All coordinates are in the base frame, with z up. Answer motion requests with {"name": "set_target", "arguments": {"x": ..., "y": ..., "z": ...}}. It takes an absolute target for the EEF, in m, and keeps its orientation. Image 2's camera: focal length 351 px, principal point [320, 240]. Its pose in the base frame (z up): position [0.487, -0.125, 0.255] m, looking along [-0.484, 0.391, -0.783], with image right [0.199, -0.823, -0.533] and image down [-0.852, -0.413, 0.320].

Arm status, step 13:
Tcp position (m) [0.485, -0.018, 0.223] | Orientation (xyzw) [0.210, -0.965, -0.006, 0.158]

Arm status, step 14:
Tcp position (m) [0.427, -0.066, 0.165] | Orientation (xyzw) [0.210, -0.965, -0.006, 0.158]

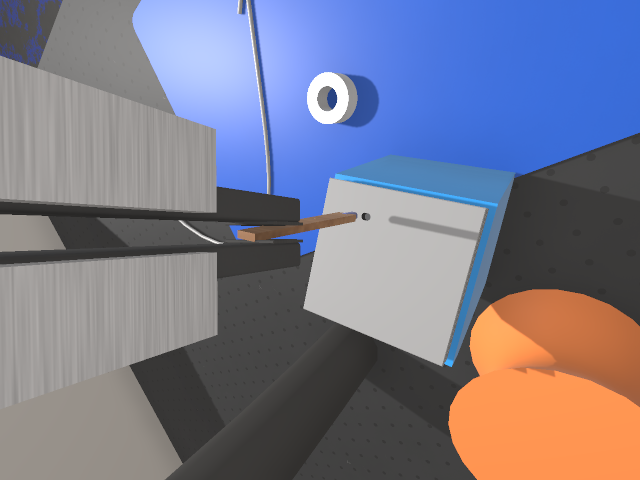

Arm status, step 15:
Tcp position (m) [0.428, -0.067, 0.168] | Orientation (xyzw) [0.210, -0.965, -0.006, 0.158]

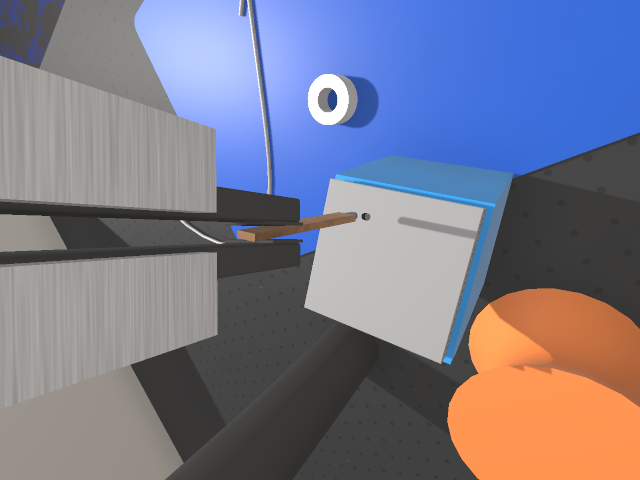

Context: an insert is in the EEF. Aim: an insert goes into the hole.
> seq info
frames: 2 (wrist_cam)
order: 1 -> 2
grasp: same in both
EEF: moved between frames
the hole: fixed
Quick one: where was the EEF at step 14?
[0.427, -0.066, 0.165]
